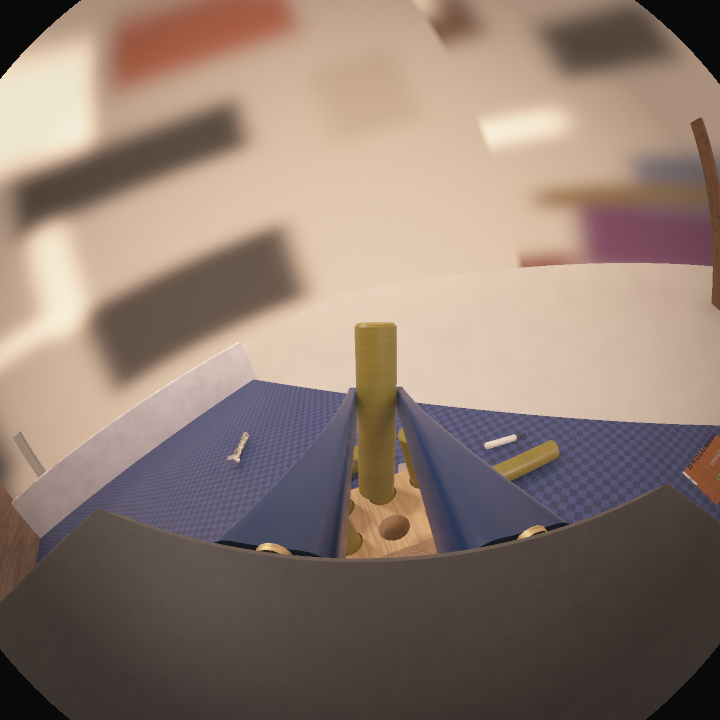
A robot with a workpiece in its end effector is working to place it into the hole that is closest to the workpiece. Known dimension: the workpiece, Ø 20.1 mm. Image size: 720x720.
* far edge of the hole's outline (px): x=389, y=516
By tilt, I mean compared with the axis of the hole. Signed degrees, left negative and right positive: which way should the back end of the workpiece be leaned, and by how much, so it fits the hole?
-18°
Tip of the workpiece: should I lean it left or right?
Right.
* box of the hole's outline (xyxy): [378, 514, 409, 540]
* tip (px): x=376, y=491
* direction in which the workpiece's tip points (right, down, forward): [0.02, 0.98, 0.20]
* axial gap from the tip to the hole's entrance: 47.1 mm
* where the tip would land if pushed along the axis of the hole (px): x=394, y=532
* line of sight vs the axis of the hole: 35°
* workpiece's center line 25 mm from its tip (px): x=376, y=455
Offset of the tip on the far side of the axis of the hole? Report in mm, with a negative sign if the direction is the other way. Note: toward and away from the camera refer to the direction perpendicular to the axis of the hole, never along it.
-3.9
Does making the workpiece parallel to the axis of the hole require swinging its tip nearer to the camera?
no
